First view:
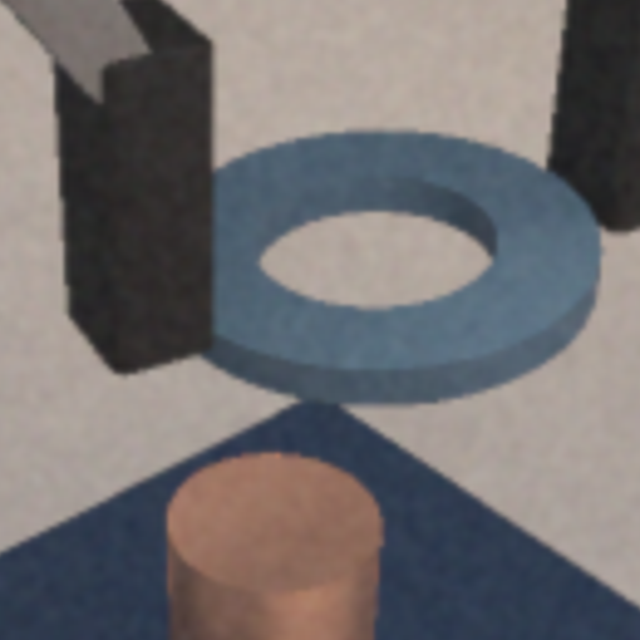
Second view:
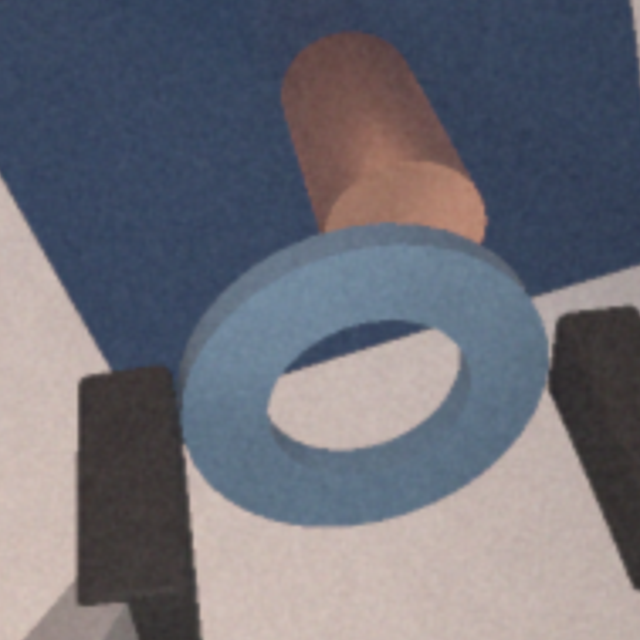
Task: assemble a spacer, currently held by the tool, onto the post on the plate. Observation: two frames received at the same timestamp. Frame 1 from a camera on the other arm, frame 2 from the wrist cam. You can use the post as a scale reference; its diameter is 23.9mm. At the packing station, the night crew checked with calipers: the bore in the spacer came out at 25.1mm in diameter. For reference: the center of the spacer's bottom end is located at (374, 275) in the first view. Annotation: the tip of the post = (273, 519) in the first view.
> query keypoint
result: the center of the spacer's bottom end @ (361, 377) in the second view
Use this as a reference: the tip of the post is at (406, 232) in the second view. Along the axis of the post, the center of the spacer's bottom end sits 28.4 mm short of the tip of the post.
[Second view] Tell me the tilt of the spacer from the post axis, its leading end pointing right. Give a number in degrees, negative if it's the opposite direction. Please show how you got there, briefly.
Leading end at (361, 377)
10 mm back along its center line: (381, 433)
If it were straight, that would be at (377, 433)
The difference has a component of 4.3 px right
At about 8.57 px/mm, that's 4.3 / 8.57 = 0.5 mm
Its back end leans asin(0.5 / 10) = 3° that way, so its leading end points left
Answer: -3
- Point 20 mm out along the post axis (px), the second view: (439, 317)
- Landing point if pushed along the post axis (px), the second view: (324, 247)
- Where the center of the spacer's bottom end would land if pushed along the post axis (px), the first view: (361, 485)
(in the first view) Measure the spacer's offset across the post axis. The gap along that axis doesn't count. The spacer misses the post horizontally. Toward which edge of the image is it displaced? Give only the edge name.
right
